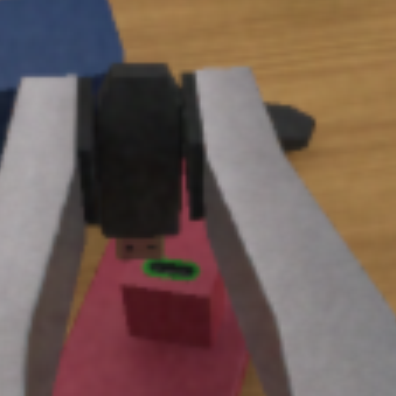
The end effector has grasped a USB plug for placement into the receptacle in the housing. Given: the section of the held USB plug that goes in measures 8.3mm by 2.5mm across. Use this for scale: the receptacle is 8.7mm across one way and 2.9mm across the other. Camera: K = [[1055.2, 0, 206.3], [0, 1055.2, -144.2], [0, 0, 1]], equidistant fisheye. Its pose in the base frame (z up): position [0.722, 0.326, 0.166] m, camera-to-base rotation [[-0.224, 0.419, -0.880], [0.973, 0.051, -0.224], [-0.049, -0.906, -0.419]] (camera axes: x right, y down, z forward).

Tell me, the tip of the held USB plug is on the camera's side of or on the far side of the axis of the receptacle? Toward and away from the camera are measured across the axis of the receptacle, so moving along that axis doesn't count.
Camera's side
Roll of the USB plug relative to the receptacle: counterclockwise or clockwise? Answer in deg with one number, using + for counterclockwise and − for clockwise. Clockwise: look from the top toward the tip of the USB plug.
18
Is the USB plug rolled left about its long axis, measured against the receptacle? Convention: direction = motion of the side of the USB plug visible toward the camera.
No
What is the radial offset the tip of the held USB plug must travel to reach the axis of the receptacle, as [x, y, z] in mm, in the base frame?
[-9.3, 2.0, 0.0]
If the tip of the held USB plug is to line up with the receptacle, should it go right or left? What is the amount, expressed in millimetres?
5.0 mm right
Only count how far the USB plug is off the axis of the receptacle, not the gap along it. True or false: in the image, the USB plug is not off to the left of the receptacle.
False
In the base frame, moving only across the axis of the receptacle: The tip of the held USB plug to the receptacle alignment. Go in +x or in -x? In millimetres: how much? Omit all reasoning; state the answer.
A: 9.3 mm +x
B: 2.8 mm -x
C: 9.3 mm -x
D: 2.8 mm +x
C
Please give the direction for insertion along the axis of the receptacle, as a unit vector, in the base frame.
[0.00, 0.00, -1.00]
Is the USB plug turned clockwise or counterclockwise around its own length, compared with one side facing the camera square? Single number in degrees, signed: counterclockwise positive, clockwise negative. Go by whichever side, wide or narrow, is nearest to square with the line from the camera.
2
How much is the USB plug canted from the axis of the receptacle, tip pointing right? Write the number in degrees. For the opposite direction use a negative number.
-5
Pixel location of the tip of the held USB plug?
(140, 255)
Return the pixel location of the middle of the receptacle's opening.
(171, 269)
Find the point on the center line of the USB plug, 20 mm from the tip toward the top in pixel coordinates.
(140, 169)
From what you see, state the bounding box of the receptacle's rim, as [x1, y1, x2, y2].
[148, 261, 194, 276]
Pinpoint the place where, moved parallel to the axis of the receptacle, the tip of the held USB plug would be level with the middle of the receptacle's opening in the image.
(147, 304)
